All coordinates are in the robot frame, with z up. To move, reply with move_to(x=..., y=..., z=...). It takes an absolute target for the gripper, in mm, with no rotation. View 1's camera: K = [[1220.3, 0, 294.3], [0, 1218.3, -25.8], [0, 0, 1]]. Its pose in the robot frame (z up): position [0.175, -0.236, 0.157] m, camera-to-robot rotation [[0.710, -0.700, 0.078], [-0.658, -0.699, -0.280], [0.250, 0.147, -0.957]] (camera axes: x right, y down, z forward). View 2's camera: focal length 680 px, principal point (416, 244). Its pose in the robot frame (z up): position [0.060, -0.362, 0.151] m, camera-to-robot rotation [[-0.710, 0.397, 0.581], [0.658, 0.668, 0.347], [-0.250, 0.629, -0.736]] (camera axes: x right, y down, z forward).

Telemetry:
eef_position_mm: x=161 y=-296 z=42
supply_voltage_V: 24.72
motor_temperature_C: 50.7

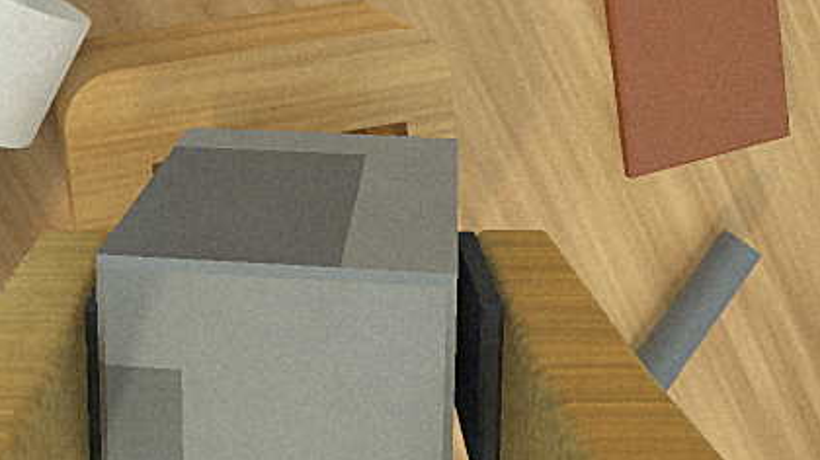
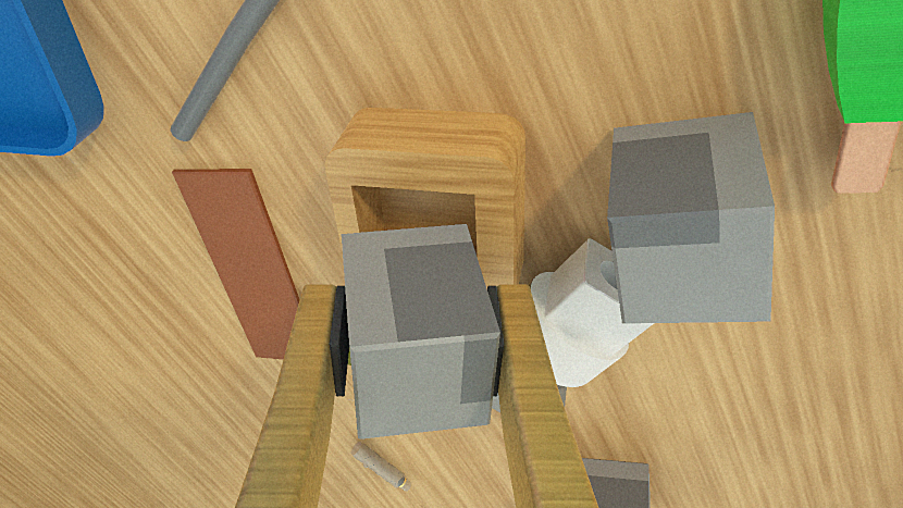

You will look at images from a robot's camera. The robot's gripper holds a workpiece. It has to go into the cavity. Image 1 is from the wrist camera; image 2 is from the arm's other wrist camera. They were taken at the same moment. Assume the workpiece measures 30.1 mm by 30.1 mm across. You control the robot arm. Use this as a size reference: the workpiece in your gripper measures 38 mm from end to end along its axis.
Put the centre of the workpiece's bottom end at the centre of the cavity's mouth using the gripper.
move_to(x=157, y=-299, z=33)
